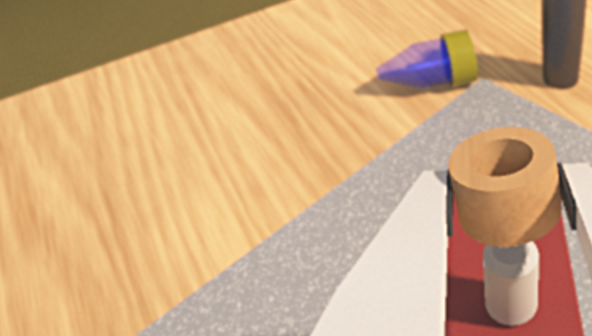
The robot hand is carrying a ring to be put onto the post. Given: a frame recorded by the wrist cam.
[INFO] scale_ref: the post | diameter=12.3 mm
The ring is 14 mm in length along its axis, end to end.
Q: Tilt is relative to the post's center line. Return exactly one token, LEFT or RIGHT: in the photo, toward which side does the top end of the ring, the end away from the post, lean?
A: LEFT
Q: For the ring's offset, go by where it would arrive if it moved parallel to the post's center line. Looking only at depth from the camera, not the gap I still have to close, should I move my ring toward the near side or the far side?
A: Toward the near side.
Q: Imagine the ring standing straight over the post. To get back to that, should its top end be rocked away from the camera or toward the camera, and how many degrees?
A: Toward the camera, 9 degrees.
